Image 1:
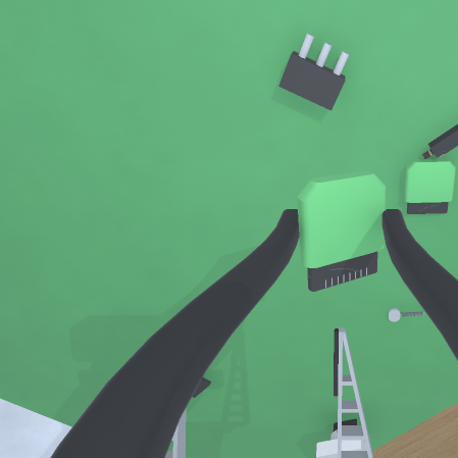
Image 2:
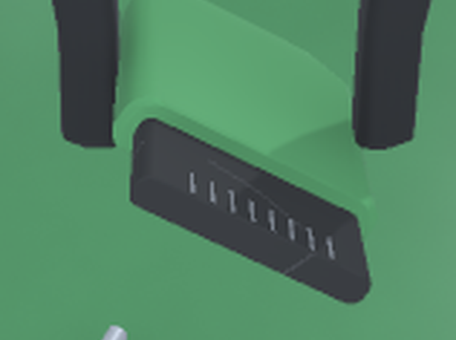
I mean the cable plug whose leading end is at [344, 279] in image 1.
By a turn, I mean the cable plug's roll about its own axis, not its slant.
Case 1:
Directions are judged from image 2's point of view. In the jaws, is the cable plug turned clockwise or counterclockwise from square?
clockwise

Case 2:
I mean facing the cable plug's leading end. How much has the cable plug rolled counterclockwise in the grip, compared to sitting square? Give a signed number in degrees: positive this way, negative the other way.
-30

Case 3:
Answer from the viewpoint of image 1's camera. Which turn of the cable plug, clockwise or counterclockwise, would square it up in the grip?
clockwise
